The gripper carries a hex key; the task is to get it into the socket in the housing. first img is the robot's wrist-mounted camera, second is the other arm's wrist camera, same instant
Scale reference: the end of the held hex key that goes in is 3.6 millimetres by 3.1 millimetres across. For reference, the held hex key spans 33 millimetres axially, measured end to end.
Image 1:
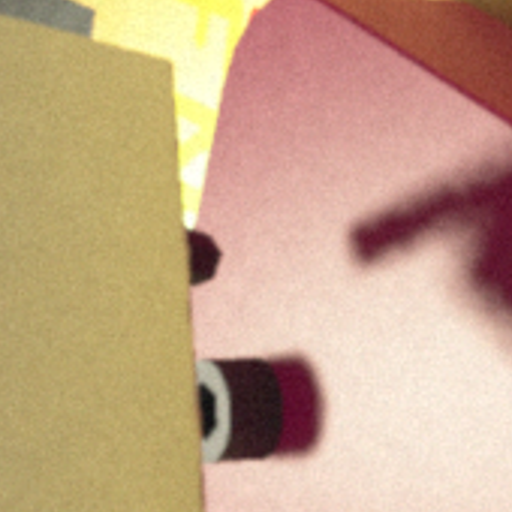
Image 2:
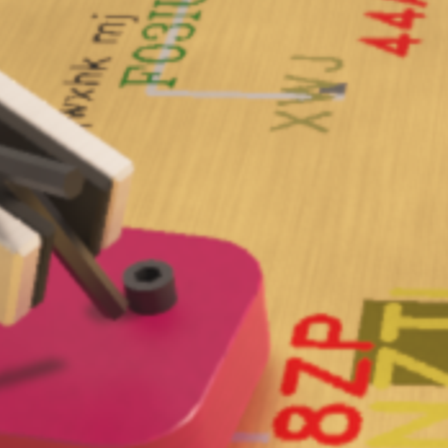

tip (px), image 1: (205, 261)
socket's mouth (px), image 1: (204, 411)
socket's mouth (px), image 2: (147, 274)
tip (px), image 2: (116, 310)
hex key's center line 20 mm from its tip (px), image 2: (44, 219)
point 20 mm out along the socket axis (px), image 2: (126, 147)
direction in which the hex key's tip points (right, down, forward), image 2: [0.23, 0.49, 0.84]
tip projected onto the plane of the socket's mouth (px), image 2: (118, 324)
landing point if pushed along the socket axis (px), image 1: (234, 261)

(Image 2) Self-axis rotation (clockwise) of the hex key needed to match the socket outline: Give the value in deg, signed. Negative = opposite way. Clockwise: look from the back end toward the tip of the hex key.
-17

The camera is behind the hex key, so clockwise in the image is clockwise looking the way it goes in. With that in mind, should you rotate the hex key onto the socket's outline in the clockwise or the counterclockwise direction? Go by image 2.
Rotate it in the counterclockwise direction.

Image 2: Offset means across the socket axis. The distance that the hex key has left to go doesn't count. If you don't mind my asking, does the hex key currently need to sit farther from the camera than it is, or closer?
farther

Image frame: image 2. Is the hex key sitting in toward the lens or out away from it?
in

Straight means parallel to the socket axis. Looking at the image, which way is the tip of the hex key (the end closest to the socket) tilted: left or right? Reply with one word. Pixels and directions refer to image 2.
right

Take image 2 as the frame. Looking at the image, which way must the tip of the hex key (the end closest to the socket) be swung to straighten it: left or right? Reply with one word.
left

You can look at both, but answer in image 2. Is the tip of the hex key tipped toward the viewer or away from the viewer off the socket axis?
away

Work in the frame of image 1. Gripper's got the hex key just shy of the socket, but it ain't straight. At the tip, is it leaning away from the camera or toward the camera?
Away
